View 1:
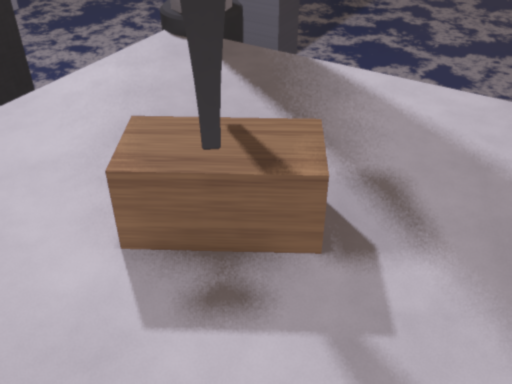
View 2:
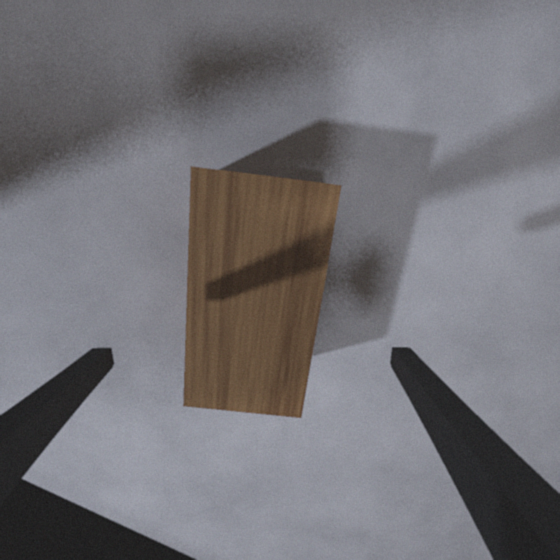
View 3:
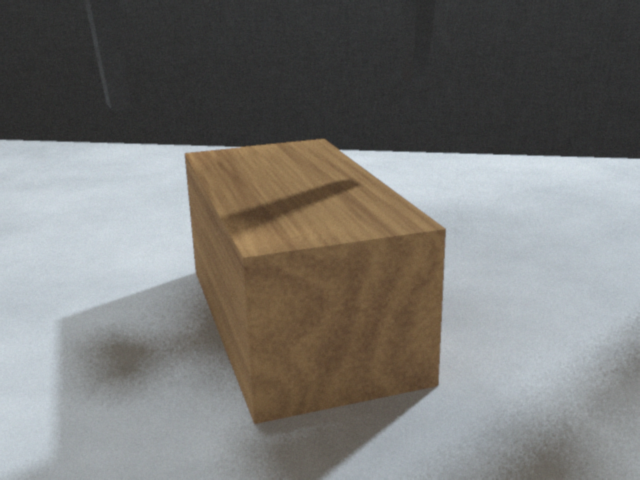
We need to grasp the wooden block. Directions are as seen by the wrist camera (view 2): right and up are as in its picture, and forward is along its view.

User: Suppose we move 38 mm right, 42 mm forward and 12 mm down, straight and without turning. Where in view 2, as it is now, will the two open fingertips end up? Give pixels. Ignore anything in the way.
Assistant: (240, 358) and (439, 358)

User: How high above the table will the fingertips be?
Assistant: 43 mm

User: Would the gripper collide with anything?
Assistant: Yes.
